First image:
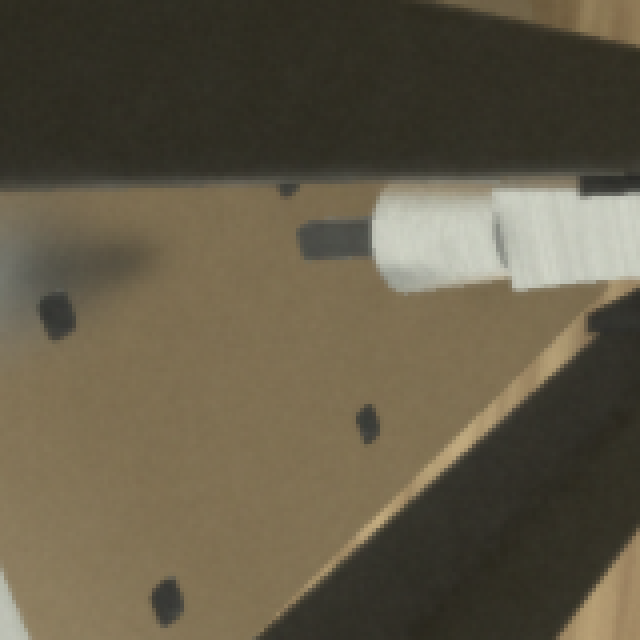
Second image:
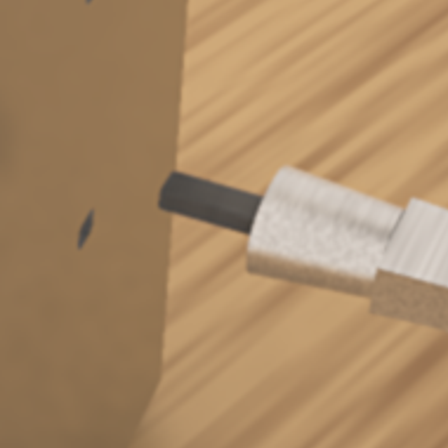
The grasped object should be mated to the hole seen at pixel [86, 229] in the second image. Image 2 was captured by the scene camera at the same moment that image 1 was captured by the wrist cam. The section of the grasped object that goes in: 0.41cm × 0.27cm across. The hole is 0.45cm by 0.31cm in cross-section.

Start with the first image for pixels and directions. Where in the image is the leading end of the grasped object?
[308, 240]

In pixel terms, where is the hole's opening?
[286, 177]

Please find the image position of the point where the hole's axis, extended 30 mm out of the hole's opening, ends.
[545, 149]

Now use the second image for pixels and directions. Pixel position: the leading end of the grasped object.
[166, 189]

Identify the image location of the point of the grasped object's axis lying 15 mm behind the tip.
[313, 232]

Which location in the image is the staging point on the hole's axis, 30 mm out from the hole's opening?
[371, 302]

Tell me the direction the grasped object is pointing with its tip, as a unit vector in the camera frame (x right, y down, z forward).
[-0.93, -0.29, 0.22]

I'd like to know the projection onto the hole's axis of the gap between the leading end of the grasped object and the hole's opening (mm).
9.1

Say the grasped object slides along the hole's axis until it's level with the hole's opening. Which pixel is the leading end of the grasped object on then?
[76, 167]

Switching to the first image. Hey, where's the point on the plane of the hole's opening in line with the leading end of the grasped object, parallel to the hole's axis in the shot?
[224, 249]

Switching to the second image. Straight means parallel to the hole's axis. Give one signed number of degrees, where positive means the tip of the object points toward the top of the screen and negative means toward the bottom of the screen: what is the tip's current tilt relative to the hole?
2

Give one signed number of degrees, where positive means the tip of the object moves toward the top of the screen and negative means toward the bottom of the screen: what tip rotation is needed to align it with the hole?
-2

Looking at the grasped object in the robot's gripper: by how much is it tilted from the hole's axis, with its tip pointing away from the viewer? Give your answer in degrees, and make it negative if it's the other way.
2

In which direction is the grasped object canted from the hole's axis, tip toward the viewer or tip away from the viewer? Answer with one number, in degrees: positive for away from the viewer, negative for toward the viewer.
2

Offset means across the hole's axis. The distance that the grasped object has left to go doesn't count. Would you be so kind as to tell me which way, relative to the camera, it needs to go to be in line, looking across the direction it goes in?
Away from the camera

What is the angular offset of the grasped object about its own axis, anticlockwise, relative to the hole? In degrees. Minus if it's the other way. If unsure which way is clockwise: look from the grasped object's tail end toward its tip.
-1

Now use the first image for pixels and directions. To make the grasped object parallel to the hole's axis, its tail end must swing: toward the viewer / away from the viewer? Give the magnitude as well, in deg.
1 degree toward
